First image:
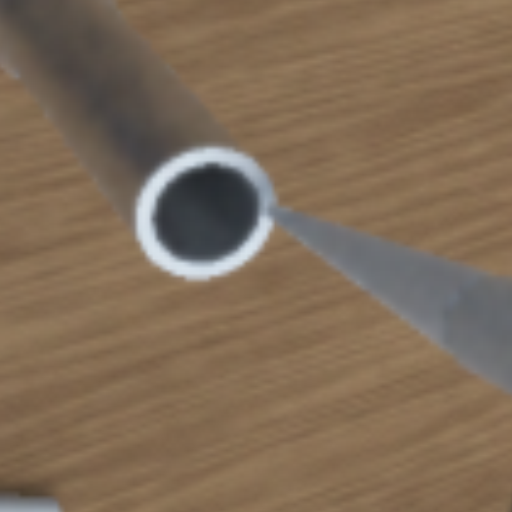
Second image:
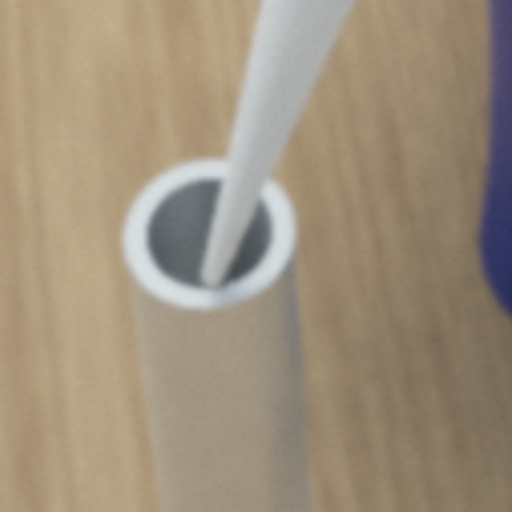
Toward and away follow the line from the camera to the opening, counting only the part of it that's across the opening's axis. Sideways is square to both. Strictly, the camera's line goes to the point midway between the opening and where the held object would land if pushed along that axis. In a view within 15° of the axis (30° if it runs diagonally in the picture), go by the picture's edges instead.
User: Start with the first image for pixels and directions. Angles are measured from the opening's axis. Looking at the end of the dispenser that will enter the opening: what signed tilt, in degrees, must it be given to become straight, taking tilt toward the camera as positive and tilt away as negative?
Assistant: 11°
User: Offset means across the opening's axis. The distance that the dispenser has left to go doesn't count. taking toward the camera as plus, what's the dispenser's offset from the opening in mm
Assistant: -2.8 mm
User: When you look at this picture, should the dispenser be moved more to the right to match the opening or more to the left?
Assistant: left
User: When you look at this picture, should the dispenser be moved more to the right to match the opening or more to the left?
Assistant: left
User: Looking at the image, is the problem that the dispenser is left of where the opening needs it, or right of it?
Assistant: It's right of it.
